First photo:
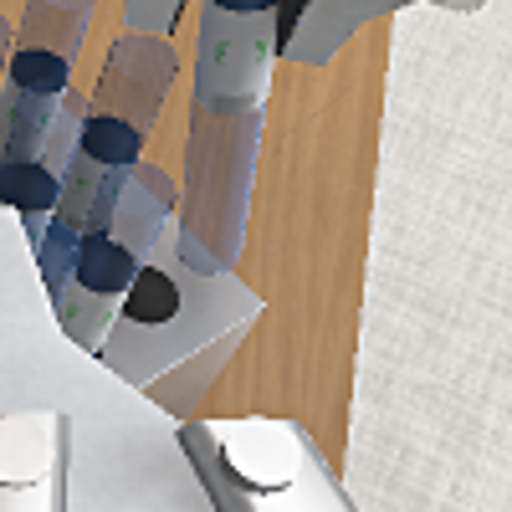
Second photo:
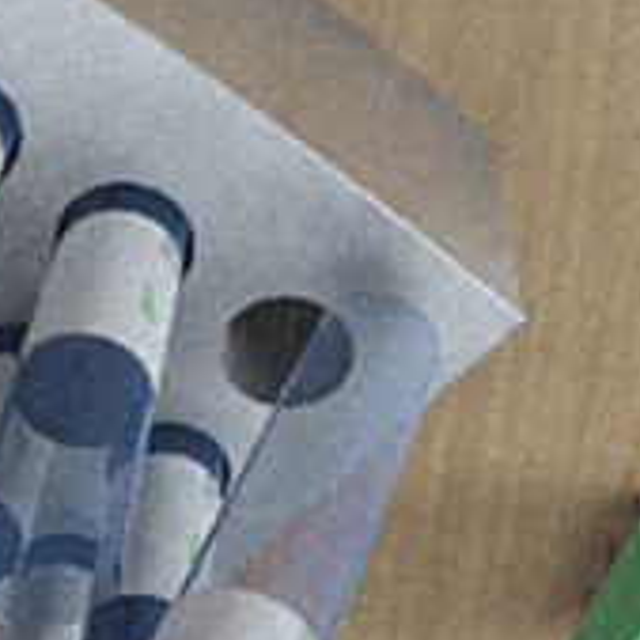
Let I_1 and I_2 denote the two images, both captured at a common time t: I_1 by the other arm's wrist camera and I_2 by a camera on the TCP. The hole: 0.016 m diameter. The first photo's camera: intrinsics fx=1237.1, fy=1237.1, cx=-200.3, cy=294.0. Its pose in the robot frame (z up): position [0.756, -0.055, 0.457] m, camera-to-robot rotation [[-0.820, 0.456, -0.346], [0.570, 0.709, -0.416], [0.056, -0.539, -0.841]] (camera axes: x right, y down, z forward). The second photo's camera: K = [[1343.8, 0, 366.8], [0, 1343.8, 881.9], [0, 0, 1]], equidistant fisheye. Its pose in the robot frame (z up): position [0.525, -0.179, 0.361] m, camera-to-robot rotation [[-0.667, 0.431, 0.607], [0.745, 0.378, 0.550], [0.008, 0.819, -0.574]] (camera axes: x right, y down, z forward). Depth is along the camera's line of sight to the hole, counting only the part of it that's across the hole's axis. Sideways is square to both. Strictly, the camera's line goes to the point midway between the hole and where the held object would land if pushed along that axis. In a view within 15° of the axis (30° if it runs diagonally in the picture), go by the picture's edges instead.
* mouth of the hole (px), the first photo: (144, 294)
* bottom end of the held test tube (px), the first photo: (208, 254)
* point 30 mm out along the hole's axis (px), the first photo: (186, 215)
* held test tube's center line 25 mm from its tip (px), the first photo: (218, 178)
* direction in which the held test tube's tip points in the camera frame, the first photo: [0.17, 0.60, 0.78]
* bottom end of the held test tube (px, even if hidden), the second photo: (380, 342)
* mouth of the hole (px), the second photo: (286, 353)
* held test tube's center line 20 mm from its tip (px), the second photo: (333, 443)
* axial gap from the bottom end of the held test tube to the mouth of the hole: 10 mm
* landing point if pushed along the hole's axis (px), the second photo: (378, 298)
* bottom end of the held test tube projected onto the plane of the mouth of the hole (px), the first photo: (194, 278)
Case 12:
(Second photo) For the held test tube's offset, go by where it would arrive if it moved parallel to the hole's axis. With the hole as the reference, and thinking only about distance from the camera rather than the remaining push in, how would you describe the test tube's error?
Closer to the camera than the target
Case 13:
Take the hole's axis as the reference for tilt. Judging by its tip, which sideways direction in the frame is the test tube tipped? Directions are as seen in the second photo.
Right
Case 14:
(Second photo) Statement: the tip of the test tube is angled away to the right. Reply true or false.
true
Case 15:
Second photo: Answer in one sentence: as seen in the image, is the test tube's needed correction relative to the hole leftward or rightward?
Its needed correction is leftward.
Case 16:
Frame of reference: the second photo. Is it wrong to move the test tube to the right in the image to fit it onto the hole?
Yes
